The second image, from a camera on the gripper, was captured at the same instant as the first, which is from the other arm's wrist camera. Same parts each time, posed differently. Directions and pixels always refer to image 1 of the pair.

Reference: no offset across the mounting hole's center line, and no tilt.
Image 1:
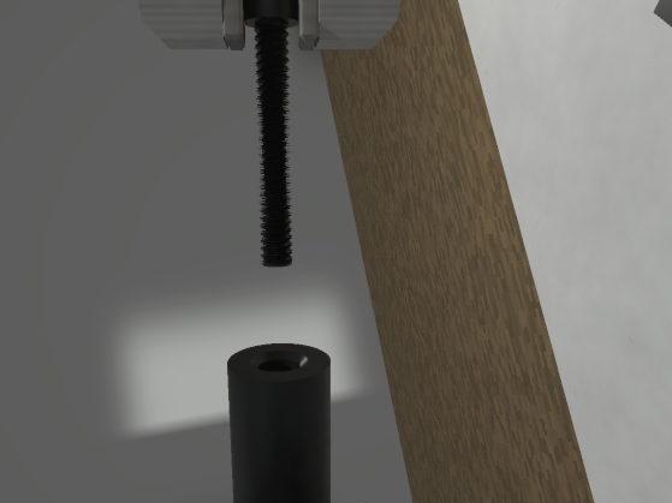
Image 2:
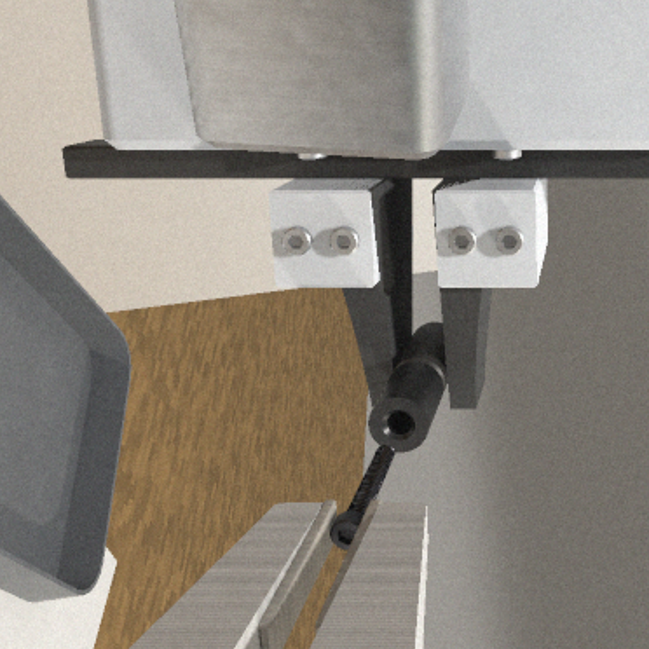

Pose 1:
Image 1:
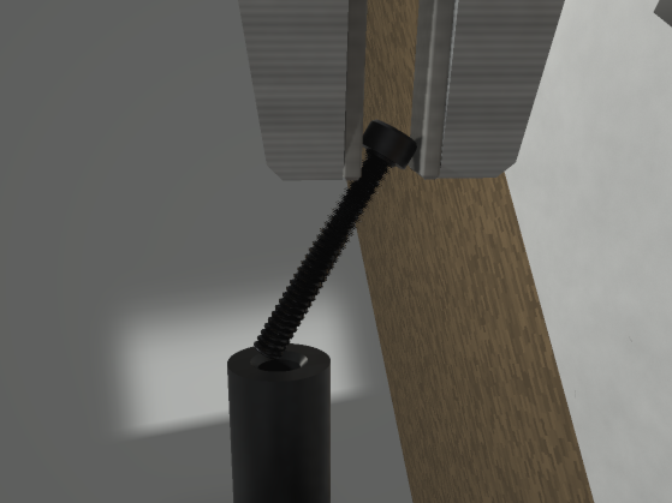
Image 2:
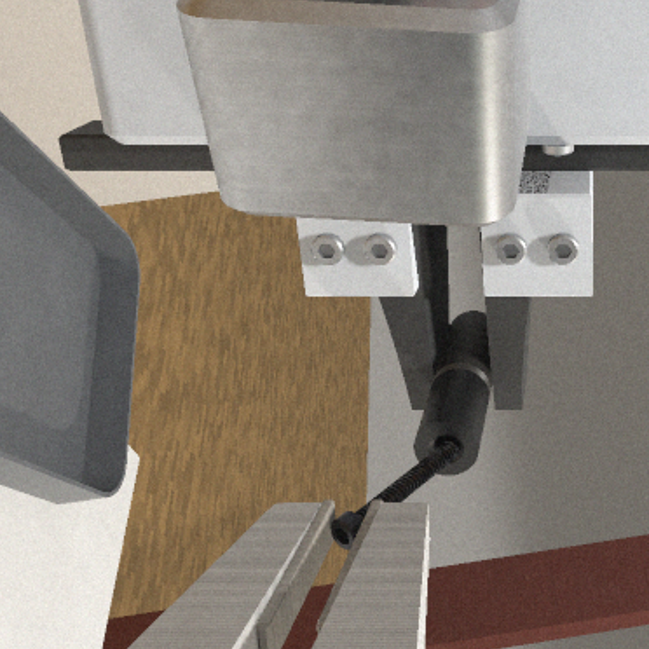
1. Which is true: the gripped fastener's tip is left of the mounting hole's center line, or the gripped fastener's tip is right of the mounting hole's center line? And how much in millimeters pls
left, 1.2 mm
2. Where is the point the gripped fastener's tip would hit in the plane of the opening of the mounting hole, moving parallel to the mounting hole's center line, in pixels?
(266, 364)
